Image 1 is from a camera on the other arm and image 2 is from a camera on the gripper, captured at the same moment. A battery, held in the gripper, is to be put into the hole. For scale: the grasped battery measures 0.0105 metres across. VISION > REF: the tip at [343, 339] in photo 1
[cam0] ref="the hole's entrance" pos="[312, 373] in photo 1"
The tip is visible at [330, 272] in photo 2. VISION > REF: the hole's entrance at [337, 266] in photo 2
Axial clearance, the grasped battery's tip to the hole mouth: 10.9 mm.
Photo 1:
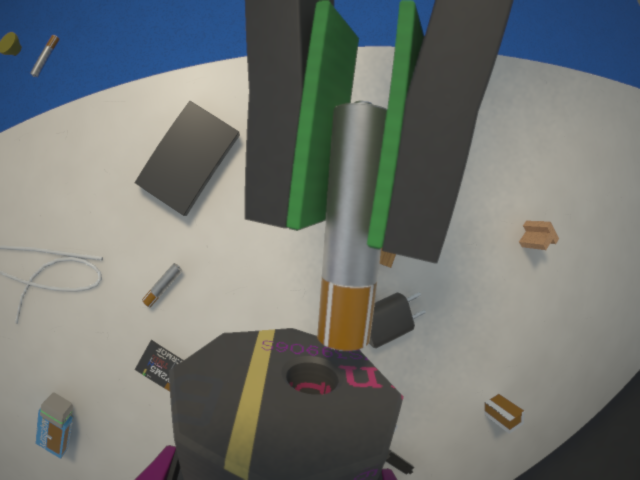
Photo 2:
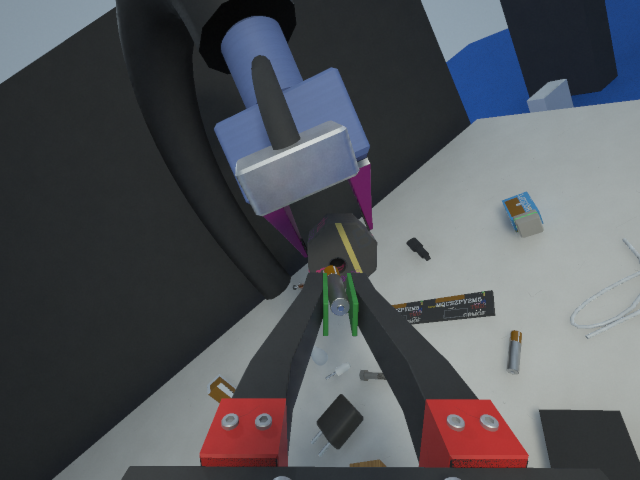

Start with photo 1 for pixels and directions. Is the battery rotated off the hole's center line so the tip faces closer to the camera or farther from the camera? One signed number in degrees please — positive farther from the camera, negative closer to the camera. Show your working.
If it were straight, the battery would be seen about 59° from end-on
It's seen about 63° from end-on
Its rear end leans 63 - 59 = 4° farther from the camera, so its tip points closer to the camera
Answer: -4
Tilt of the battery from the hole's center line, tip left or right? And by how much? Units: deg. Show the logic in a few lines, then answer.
Tip at [343, 339]
30 mm back along its center line: [357, 185]
If it were straight, that would be at [369, 187]
The difference has a component of 11.7 px left
At about 5.69 px/mm, that's 11.7 / 5.69 = 2.1 mm
Its rear end leans asin(2.1 / 30) = 4° that way, so its tip points right
Answer: right, 4°
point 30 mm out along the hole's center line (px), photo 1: [332, 242]
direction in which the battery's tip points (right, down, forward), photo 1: [-0.07, 0.98, 0.19]
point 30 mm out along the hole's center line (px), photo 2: [340, 284]
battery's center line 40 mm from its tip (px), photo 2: [339, 303]
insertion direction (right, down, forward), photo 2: [0.00, -0.26, 0.97]
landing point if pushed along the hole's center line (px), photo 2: [330, 267]
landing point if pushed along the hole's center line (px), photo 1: [335, 381]
